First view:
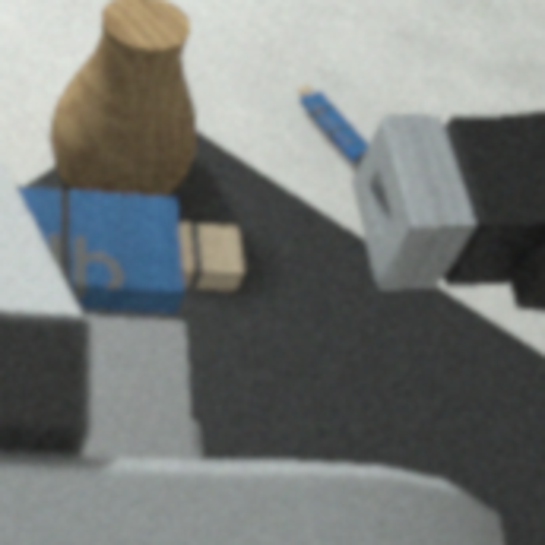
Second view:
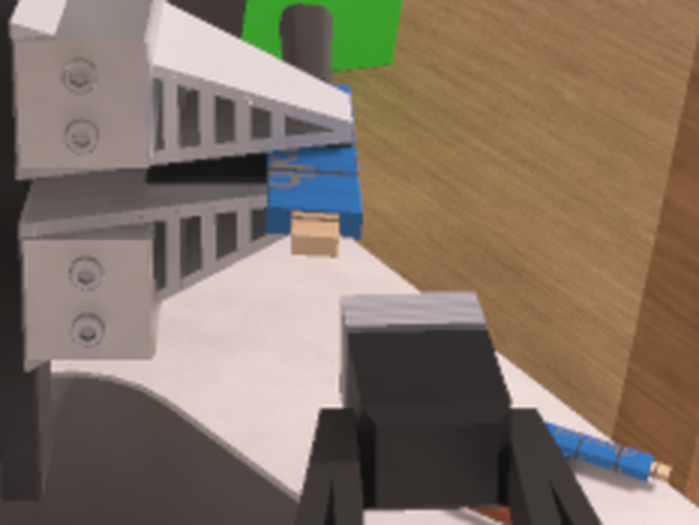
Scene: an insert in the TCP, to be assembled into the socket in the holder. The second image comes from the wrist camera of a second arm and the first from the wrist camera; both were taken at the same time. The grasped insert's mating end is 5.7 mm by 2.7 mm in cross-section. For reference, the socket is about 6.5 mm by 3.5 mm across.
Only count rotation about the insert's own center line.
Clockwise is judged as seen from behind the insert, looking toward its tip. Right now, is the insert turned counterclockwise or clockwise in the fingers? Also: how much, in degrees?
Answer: Counterclockwise, 4 degrees
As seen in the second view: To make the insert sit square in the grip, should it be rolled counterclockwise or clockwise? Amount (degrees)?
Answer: Counterclockwise, 4 degrees
